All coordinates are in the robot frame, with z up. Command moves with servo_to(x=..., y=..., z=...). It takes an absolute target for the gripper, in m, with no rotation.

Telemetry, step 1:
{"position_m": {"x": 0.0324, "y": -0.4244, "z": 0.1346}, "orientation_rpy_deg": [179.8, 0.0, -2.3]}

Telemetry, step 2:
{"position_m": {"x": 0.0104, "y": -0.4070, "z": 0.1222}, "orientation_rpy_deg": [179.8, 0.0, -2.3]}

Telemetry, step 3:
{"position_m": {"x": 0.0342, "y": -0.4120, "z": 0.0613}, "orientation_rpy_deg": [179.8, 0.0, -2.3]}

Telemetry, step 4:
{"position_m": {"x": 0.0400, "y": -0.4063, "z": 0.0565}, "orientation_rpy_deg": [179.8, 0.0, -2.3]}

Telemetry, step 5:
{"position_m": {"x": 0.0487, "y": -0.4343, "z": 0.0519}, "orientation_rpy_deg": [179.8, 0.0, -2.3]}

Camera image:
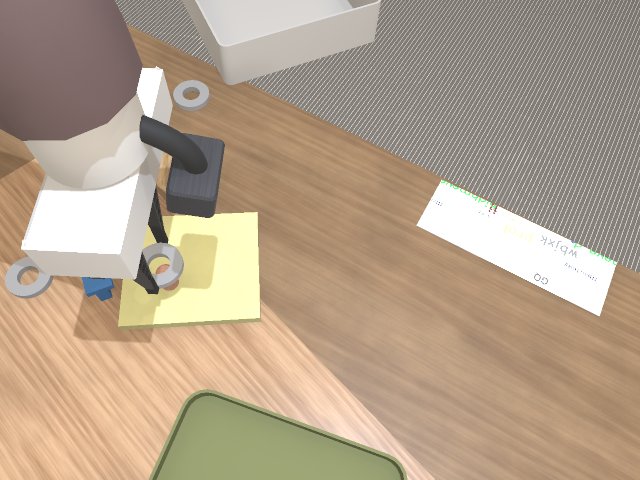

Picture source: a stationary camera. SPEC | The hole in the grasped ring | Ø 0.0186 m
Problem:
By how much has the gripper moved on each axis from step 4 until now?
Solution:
{"x": 0.0087, "y": -0.0280, "z": -0.0046}
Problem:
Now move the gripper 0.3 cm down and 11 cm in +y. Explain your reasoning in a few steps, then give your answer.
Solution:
Now at {"x": 0.0487, "y": -0.4343, "z": 0.0519}
Move by {"x": 0.0000, "y": 0.1100, "z": -0.0030}
x: 0.0487 + 0.0000 = 0.0487
y: -0.4343 + 0.1100 = -0.3243
z: 0.0519 - 0.0030 = 0.0489
So: servo_to(x=0.0487, y=-0.3243, z=0.0489)
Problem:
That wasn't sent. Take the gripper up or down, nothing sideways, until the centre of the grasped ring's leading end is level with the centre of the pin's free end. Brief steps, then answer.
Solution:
Now at {"x": 0.0487, "y": -0.4343, "z": 0.0519}
Move by {"x": 0.0000, "y": 0.0000, "z": -0.0110}
x: 0.0487 + 0.0000 = 0.0487
y: -0.4343 + 0.0000 = -0.4343
z: 0.0519 - 0.0110 = 0.0409
So: servo_to(x=0.0487, y=-0.4343, z=0.0409)
